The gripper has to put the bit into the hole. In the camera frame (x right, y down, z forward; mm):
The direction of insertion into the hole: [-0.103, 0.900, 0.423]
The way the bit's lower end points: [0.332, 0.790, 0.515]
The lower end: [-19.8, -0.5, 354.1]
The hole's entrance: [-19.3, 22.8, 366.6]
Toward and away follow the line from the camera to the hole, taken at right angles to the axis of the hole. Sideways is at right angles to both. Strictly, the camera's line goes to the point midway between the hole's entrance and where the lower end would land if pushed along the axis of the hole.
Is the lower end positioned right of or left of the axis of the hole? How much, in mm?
3.2 mm left
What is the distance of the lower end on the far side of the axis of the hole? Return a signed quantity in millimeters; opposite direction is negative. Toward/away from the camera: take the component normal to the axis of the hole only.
-1.4
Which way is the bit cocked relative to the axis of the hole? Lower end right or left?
right
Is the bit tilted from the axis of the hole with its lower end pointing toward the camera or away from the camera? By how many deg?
8° away
